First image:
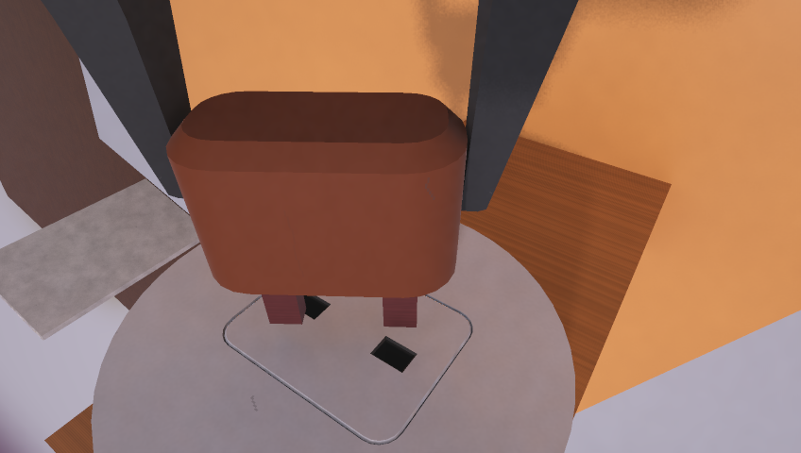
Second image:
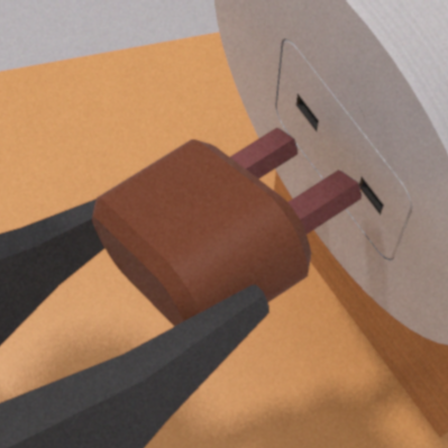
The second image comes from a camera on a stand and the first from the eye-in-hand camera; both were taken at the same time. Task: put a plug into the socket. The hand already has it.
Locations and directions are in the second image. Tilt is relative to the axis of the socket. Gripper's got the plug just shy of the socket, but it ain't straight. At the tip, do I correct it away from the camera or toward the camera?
Toward
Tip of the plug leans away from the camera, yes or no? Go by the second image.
Yes
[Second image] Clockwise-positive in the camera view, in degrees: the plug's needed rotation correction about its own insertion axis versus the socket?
32°
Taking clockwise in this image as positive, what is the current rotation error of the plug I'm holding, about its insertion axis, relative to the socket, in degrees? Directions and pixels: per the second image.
-32°
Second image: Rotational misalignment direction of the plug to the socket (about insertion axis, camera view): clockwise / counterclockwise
counterclockwise
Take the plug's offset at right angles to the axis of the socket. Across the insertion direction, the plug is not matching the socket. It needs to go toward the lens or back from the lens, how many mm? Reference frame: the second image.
Back from the lens, 1.5 mm.
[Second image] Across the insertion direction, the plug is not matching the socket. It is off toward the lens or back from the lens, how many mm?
Toward the lens, 1.5 mm.
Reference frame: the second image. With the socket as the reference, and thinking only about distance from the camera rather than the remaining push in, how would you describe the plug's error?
Closer to the camera than the target
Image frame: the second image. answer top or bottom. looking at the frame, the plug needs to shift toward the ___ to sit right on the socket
bottom
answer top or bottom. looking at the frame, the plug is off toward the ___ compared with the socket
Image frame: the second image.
top
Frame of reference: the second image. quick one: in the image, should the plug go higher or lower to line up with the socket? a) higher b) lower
b
